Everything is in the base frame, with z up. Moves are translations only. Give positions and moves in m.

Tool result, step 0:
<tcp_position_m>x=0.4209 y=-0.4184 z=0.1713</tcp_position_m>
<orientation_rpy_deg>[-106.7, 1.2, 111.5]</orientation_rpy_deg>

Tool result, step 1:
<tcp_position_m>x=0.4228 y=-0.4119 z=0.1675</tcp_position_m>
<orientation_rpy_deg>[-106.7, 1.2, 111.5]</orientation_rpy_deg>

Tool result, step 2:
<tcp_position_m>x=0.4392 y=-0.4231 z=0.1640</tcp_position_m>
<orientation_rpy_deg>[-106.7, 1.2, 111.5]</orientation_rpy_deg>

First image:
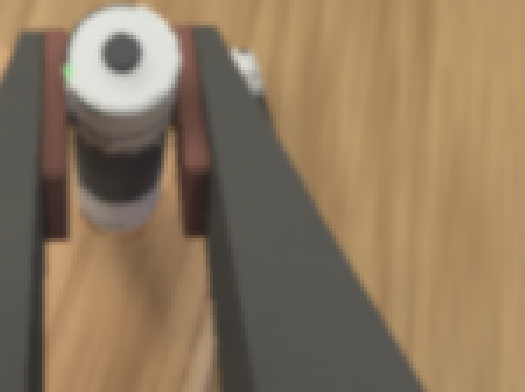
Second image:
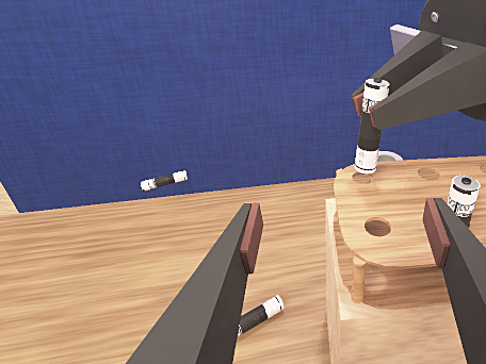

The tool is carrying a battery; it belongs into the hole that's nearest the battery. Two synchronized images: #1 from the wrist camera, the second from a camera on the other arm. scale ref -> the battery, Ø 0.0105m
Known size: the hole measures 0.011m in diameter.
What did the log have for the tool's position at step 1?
x=0.4228 y=-0.4119 z=0.1675
